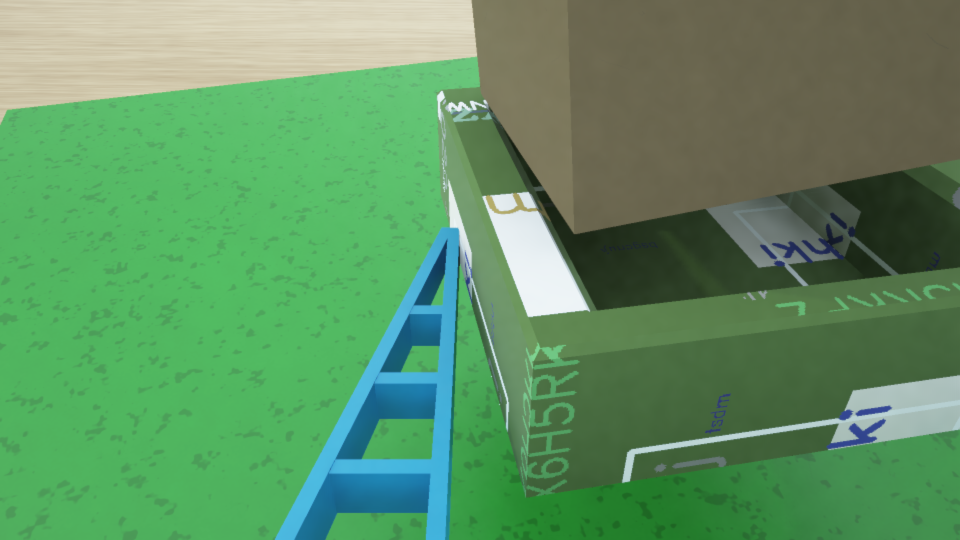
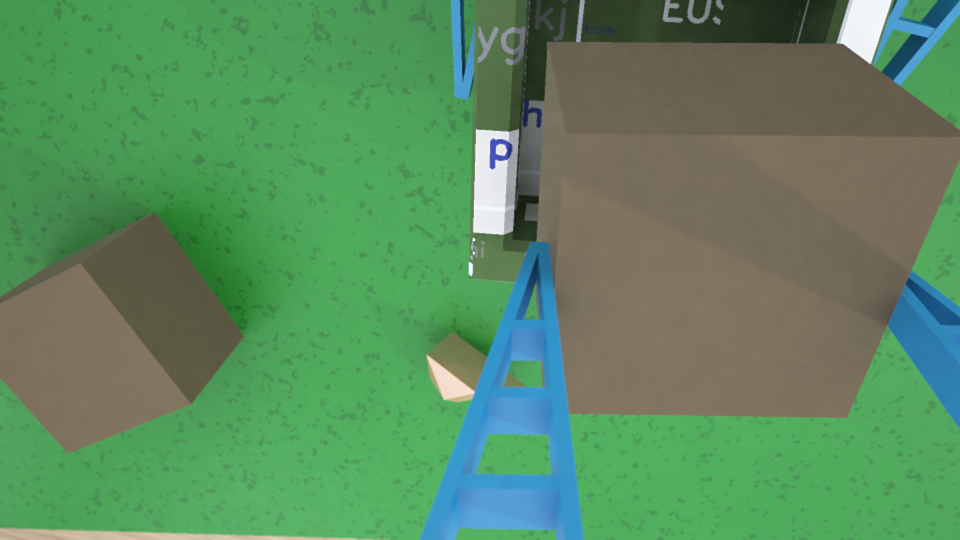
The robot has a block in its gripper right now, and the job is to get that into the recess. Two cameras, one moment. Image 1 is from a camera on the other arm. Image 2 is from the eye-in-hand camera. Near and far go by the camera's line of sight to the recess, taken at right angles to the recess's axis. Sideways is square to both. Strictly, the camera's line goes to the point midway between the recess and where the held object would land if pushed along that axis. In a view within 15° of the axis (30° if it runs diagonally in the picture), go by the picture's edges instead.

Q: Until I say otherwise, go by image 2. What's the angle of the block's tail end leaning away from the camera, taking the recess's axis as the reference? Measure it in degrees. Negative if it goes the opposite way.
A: 5
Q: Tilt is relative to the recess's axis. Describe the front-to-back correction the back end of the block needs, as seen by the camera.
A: Leaning toward the camera
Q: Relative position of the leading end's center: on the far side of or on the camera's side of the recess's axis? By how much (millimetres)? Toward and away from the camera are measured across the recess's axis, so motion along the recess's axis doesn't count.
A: 7.3 mm to the far side
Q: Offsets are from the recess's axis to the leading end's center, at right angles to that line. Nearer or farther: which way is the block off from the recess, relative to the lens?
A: Farther
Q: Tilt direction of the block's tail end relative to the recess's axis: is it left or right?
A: Right
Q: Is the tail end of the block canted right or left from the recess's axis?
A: Right
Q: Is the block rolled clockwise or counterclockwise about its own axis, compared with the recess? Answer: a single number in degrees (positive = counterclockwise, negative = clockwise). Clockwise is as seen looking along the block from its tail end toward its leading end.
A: 1
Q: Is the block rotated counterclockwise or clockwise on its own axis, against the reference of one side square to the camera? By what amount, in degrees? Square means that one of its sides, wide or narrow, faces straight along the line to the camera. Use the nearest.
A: 29° clockwise
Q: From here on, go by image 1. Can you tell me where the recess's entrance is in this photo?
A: (721, 164)
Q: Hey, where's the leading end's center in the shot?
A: (686, 118)
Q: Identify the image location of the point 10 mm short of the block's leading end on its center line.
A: (691, 52)
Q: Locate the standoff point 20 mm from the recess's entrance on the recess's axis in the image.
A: (750, 27)
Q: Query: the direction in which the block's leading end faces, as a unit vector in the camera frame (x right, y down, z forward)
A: [0.10, 0.83, 0.54]
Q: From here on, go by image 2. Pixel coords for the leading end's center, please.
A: (671, 174)
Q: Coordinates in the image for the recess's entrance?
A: (657, 134)
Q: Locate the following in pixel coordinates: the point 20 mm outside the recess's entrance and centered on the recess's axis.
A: (669, 175)
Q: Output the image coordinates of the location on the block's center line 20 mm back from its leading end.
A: (694, 226)
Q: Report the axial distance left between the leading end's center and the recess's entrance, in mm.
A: 4.8
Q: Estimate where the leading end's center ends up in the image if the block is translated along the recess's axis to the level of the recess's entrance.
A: (668, 165)
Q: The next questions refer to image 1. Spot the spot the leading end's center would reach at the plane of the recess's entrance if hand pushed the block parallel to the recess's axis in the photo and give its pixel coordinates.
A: (681, 147)
